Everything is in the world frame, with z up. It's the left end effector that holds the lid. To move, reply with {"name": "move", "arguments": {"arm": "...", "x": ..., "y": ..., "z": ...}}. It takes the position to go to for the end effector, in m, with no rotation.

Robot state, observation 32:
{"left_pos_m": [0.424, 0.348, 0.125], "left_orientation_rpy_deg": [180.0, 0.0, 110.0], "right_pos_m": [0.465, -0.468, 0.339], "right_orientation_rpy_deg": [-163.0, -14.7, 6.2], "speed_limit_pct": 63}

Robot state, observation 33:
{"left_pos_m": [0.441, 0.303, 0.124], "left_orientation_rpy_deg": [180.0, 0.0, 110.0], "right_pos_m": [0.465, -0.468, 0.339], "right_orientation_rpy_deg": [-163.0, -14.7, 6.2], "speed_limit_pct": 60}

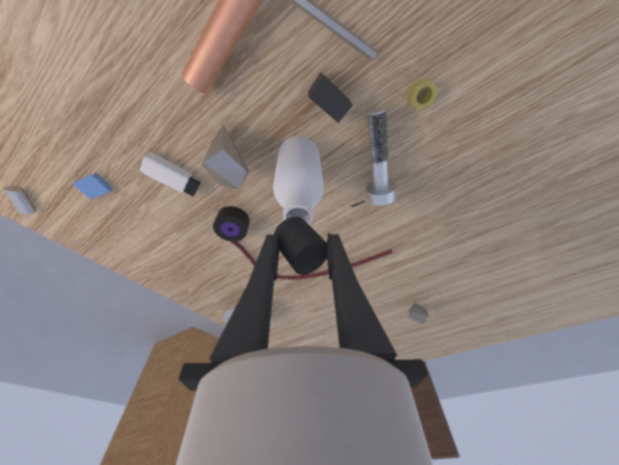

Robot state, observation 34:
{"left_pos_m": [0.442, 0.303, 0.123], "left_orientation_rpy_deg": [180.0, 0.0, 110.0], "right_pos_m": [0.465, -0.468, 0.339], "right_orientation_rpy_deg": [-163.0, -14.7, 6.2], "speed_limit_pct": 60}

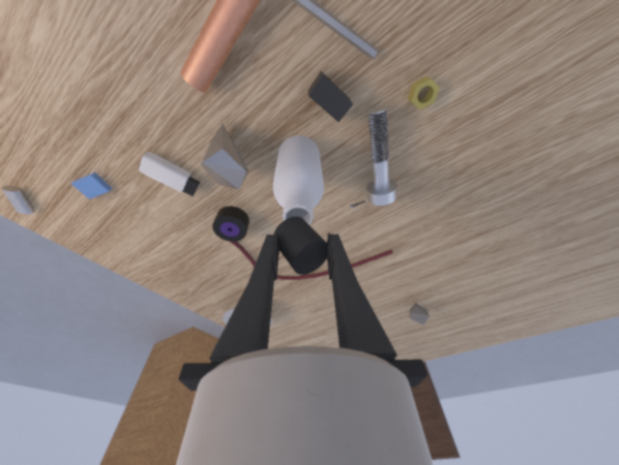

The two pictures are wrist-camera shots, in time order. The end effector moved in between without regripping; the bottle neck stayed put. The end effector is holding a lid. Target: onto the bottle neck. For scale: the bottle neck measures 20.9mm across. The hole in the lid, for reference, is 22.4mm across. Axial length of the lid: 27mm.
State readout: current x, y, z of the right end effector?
[0.465, -0.468, 0.339]
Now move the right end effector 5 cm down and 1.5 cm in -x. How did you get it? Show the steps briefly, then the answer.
Now at [0.465, -0.468, 0.339]
Move by [-0.015, 0.000, -0.050]
x: 0.465 - 0.015 = 0.450
y: -0.468 + 0.000 = -0.468
z: 0.339 - 0.050 = 0.289
Final answer: {"name": "move", "arguments": {"arm": "right", "x": 0.450, "y": -0.468, "z": 0.289}}
